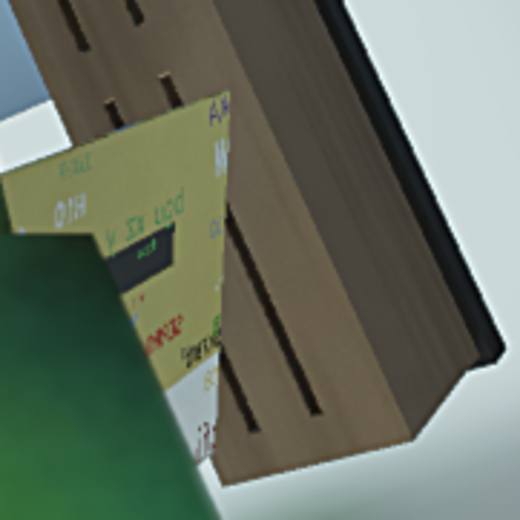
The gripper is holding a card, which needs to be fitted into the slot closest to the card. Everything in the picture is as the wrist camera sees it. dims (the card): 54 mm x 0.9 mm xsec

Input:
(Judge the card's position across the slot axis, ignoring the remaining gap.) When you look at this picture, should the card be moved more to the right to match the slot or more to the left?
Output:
left

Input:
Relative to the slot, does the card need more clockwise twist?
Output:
No.

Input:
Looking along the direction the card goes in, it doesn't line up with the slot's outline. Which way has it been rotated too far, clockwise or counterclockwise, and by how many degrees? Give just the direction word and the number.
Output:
clockwise 28.5

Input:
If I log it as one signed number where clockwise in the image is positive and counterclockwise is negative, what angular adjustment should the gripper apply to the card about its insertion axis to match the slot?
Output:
-28.5°

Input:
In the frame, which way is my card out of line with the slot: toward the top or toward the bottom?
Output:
bottom

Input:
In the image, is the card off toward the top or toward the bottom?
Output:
Bottom
